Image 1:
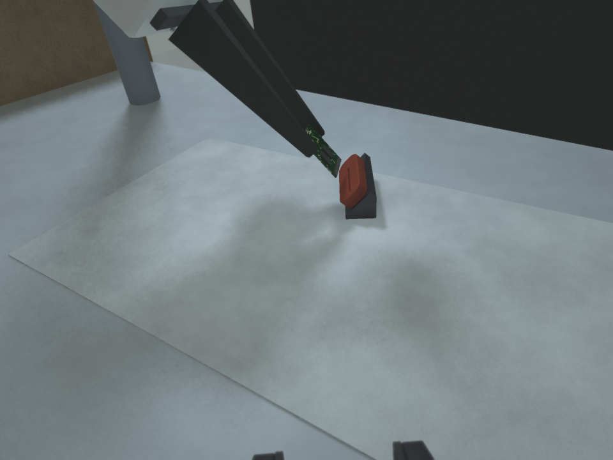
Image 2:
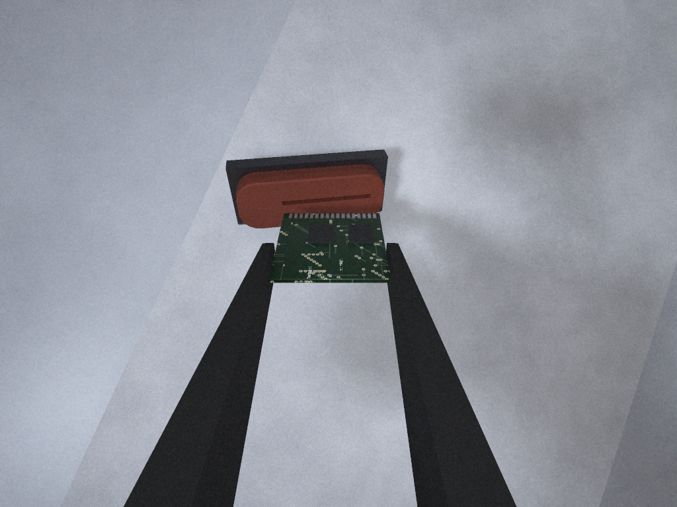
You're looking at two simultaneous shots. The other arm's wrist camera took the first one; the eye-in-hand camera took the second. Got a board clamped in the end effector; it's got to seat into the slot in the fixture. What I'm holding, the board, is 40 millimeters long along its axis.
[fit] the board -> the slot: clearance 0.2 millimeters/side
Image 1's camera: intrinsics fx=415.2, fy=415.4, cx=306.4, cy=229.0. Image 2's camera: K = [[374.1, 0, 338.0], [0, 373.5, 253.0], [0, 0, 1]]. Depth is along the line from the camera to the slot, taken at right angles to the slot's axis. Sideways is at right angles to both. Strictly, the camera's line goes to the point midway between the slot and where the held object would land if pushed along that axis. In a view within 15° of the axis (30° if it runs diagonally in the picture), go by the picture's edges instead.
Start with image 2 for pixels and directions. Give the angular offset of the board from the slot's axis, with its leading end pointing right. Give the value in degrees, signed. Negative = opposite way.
+7.8
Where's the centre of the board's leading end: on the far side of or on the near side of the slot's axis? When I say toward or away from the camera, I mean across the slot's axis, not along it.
Near side
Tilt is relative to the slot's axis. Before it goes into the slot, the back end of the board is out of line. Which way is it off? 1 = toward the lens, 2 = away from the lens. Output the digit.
1
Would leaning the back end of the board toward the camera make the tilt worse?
Yes
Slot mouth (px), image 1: (349, 179)
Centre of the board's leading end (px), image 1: (338, 168)
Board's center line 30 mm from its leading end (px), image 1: (313, 140)
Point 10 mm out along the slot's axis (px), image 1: (339, 172)
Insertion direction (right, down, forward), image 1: [0.78, 0.52, 0.35]
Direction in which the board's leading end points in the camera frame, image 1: [0.68, 0.68, 0.27]
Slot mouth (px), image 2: (327, 199)
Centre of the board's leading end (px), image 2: (331, 214)
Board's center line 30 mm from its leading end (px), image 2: (330, 261)
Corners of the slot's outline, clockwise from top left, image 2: (281, 201), (370, 193), (370, 197), (282, 205)
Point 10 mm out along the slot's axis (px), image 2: (330, 214)
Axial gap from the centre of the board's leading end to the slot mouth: 13.1 mm
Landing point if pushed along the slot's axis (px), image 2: (327, 195)
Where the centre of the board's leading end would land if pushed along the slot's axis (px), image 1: (350, 177)
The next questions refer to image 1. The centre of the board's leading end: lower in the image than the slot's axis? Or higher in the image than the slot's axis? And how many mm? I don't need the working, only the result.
Higher, 1.9 mm
